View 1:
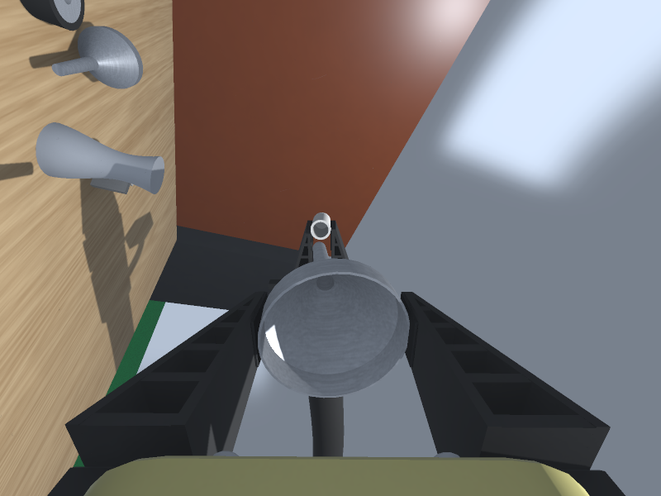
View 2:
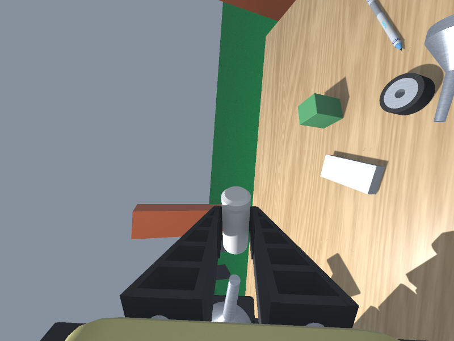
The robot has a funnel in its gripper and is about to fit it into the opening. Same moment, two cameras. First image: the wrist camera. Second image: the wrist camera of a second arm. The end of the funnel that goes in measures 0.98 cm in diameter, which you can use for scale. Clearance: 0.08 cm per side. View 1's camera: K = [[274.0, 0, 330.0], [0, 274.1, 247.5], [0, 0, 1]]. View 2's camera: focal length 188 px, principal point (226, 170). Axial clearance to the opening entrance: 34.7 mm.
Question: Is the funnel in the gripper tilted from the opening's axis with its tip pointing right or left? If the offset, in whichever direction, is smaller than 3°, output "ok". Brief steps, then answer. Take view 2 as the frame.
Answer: Tip at (234, 279)
50 mm back along its center line: (228, 317)
If it were straight, that would be at (234, 311)
The difference has a component of 5.7 px left
At about 1.21 px/mm, that's 5.7 / 1.21 = 4.7 mm
Its tail end leans asin(4.7 / 50) = 5° that way, so its tip points right
Answer: right
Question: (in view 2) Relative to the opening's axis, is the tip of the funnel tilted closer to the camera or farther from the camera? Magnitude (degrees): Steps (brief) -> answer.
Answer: Tip at (234, 279)
50 mm back along its center line: (228, 317)
If it were straight, that would be at (234, 311)
The difference has a component of 6.6 px closer to the camera
At about 1.43 px/mm, that's 6.6 / 1.43 = 4.6 mm
Its tail end leans asin(4.6 / 50) = 5° that way, so its tip points farther from the camera
Answer: farther, 5°
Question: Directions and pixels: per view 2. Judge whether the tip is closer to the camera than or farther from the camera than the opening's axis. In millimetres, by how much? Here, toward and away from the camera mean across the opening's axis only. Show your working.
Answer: Tip at (234, 279), opening at (235, 243)
Gap along the axis ≈ 34.7 mm
Pushed straight in, it lands at (235, 248)
Its miss has a component of 5.8 px closer to the camera
Scale that way ≈ 1.47 px/mm
Offset = 5.8 / 1.47 = 3.9 mm
Answer: closer, 3.9 mm
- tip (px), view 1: (319, 247)
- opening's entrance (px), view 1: (320, 229)
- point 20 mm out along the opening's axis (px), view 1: (319, 236)
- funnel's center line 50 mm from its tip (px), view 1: (326, 287)
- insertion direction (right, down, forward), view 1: [-0.01, -0.27, 0.96]
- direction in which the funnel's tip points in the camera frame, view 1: [-0.10, -0.35, 0.93]
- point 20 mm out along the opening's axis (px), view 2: (235, 262)
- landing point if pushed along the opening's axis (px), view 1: (320, 235)
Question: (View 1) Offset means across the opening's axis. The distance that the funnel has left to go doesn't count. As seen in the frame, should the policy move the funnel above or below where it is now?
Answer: Above
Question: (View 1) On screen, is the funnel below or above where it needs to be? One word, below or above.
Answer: below
